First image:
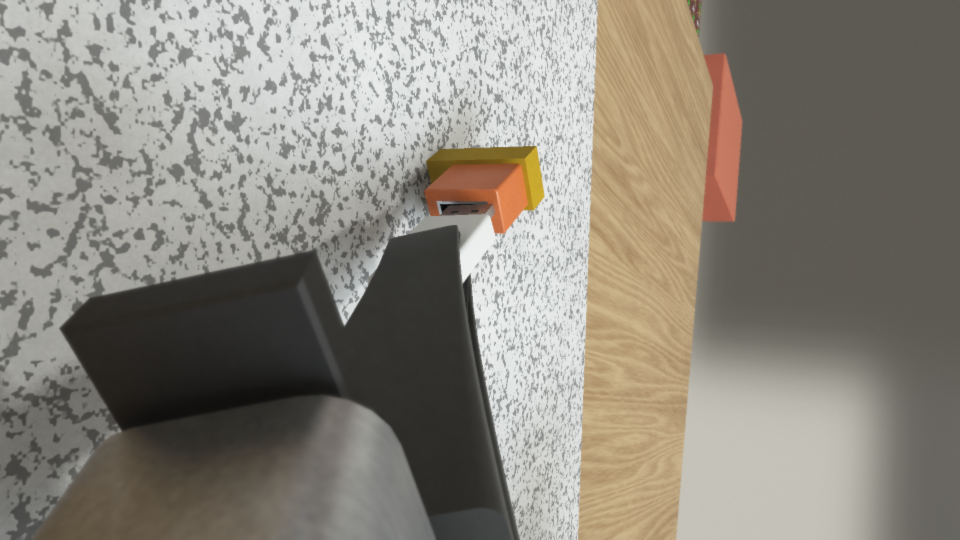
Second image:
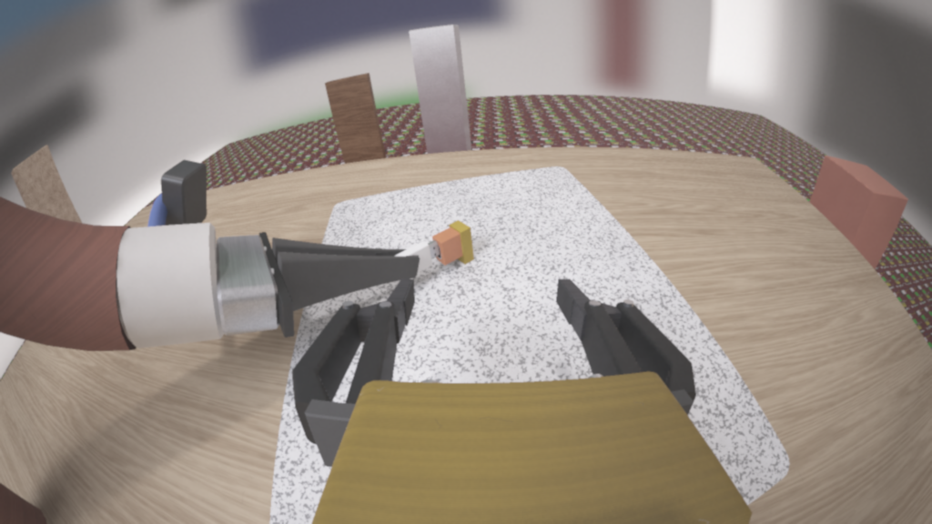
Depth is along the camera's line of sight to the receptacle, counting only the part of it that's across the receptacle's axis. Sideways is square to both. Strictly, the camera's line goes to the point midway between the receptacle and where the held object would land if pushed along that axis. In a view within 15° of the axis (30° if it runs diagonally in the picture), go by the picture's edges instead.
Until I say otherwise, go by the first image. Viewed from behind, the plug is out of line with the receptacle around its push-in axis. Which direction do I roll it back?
Clockwise

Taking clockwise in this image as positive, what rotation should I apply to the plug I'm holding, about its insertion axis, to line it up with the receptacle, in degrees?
+2°

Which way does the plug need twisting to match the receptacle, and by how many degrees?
Clockwise, 2°

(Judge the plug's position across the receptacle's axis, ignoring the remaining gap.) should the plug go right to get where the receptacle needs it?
no

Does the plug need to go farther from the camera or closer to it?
Farther from the camera, by 2.5 mm.
